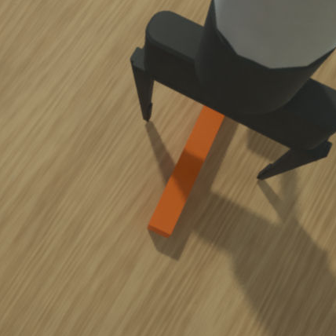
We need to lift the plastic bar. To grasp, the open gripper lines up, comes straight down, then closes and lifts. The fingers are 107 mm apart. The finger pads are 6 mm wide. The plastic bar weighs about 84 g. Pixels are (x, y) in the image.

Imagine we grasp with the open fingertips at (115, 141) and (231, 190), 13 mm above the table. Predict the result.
It's held firmly, and lifts cleanly.
